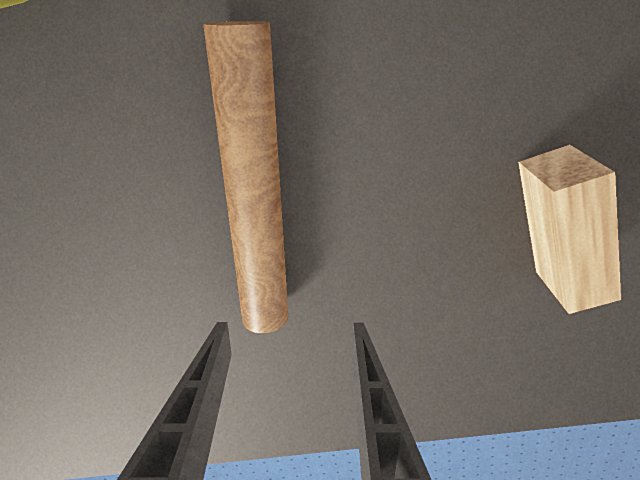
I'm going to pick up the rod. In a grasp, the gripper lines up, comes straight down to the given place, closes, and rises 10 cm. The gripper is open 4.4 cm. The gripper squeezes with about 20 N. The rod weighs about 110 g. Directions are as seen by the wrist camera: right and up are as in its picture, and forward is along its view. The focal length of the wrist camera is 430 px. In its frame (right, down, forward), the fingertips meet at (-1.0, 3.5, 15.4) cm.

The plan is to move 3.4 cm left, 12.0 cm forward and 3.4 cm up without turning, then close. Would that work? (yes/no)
no

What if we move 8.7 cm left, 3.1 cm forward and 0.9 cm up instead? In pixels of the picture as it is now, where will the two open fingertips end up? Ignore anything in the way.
(43, 300) and (145, 301)

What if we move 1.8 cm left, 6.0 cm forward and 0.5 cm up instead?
(218, 301) and (307, 301)

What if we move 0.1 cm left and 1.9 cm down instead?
(226, 391) and (348, 391)

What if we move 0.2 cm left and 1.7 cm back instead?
(211, 350) and (348, 351)

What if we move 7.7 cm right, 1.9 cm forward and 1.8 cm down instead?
(431, 372) and (540, 372)

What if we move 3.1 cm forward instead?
(244, 321) and (346, 322)

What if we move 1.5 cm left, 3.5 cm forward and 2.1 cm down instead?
(212, 367) and (312, 367)
